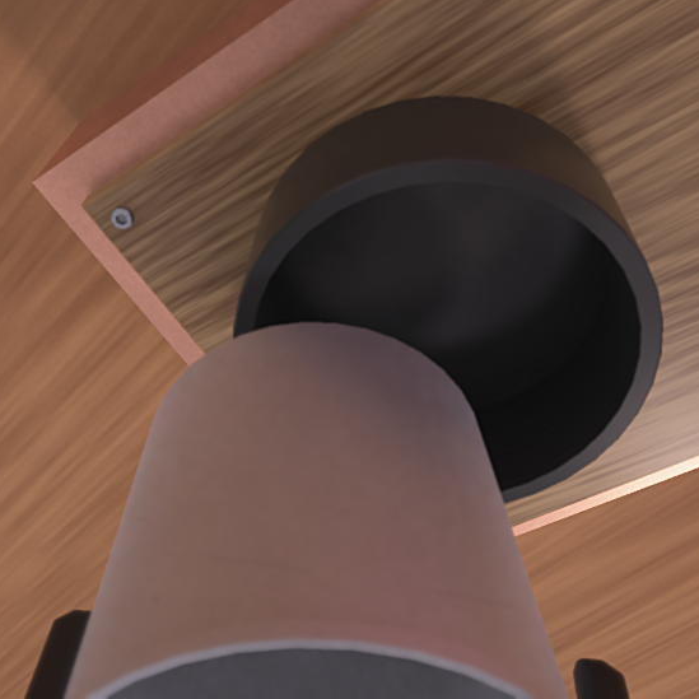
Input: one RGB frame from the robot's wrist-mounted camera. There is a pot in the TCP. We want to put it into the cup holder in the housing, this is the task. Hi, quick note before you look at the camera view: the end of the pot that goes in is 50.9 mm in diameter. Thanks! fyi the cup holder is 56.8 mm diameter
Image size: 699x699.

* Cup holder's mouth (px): (440, 357)
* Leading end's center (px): (313, 465)
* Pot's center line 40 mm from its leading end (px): (314, 687)
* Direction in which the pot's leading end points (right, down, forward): [0.05, -0.51, 0.86]
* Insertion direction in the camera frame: [0.12, -0.54, 0.84]
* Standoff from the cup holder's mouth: 8.3 mm
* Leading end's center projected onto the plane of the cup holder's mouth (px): (316, 431)
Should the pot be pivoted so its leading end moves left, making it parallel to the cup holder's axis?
No
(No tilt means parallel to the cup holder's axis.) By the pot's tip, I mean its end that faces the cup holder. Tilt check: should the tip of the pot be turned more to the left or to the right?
right
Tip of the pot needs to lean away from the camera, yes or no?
No
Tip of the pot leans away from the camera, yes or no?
Yes
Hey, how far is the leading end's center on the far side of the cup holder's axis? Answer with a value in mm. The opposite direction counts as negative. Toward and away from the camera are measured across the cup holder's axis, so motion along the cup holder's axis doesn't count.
+14.7
